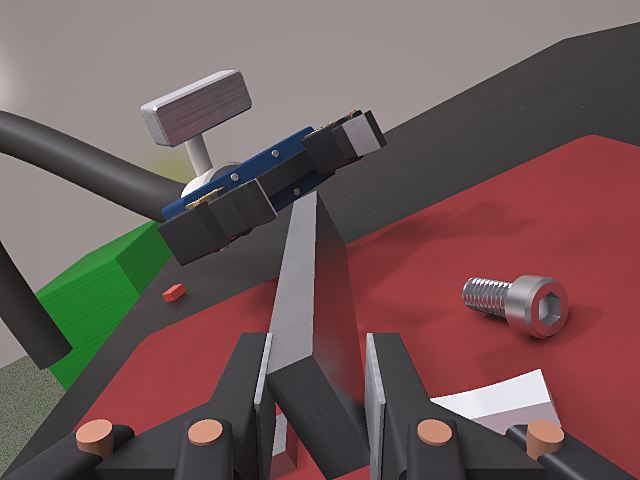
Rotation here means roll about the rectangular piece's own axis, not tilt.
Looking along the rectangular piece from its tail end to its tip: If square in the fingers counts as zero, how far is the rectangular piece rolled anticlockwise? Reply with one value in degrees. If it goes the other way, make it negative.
27
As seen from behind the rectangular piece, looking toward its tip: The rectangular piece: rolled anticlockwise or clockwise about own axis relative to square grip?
anticlockwise
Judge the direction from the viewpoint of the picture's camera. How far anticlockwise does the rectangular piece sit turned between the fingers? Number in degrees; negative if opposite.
27
